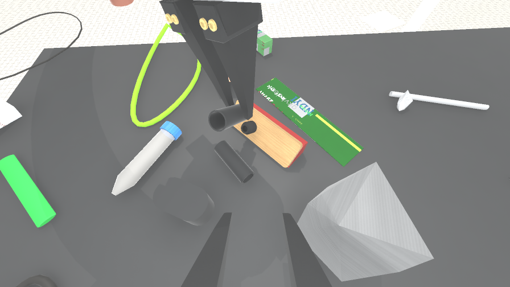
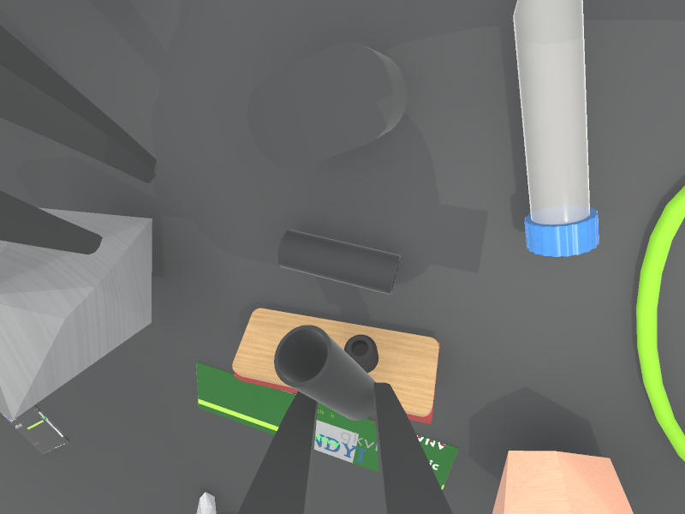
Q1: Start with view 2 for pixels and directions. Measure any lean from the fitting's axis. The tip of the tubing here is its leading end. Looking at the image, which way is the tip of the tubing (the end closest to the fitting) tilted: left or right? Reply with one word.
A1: right
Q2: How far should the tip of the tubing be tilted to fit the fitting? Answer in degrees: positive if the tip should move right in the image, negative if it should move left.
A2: -10°
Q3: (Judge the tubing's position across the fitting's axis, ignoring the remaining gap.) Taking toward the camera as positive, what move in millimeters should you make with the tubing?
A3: -19.0 mm
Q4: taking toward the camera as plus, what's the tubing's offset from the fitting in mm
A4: +19.0 mm
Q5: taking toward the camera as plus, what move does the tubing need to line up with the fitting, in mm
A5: -19.0 mm
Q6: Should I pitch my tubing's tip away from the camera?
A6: Yes.
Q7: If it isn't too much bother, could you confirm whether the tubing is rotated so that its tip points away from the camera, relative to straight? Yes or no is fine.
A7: No
